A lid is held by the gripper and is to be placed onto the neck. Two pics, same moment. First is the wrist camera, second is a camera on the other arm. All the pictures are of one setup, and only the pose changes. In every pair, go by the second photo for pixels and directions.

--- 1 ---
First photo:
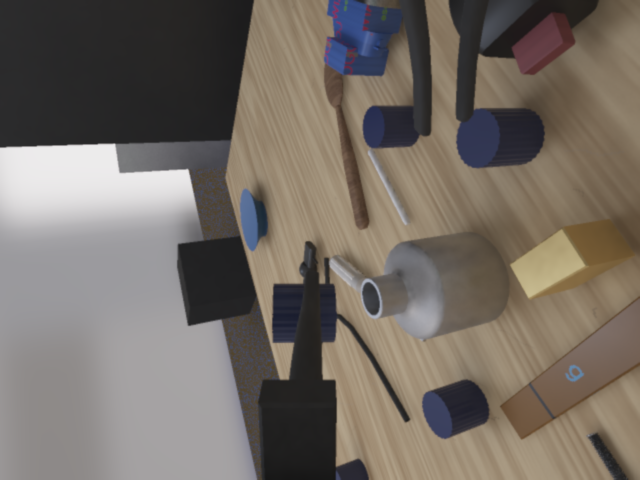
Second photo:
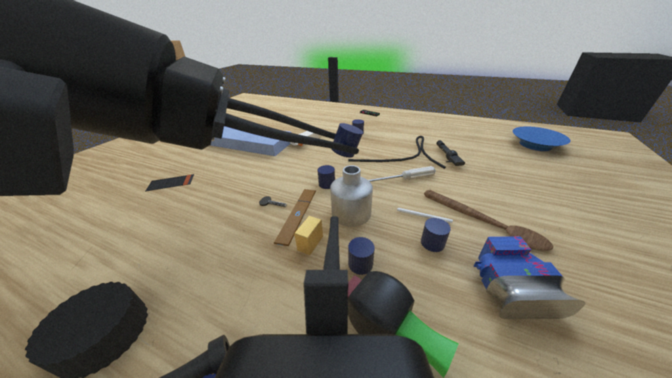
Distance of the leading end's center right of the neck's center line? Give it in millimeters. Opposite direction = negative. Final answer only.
-9
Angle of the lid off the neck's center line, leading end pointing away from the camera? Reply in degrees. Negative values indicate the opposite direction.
-6
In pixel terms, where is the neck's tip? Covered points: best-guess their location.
[351, 169]

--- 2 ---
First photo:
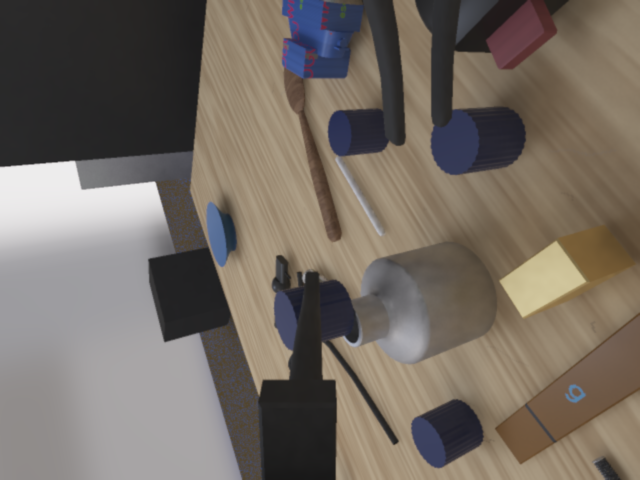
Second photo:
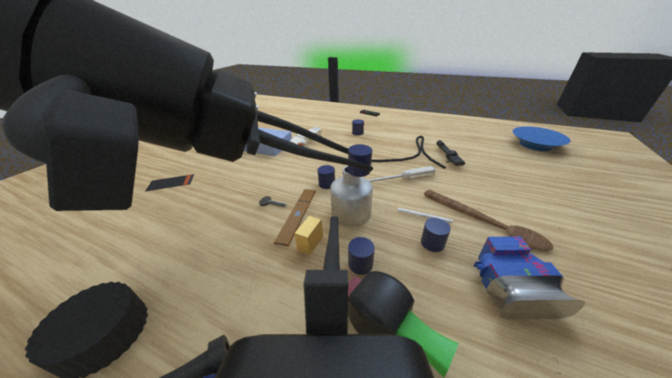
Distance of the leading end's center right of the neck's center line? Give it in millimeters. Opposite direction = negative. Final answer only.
8
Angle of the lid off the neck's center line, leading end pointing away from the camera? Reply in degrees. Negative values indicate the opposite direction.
1
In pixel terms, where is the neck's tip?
[351, 169]

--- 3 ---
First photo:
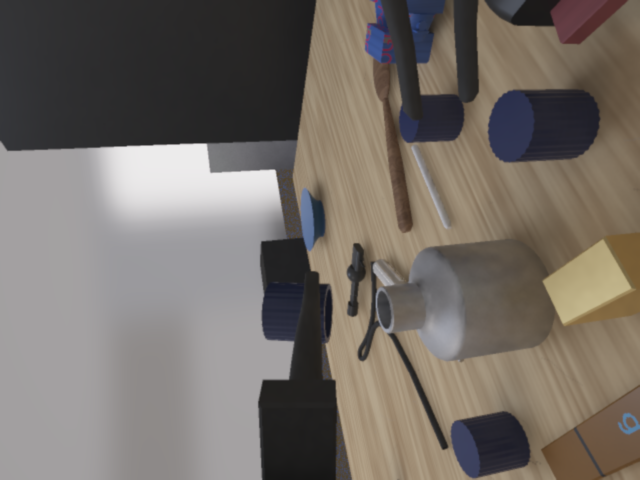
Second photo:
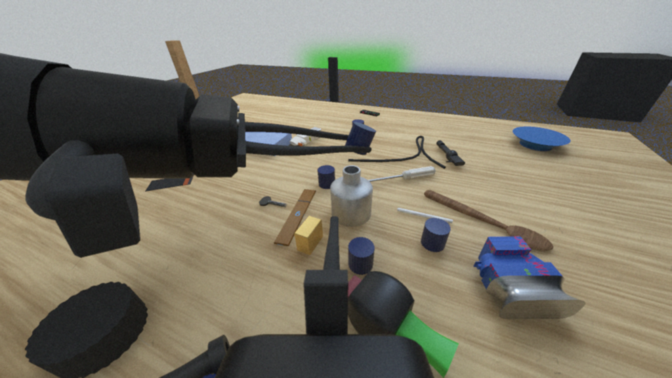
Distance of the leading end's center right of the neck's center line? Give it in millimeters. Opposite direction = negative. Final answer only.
4
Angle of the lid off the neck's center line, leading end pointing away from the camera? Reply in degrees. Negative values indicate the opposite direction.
-10
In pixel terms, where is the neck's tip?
[351, 169]
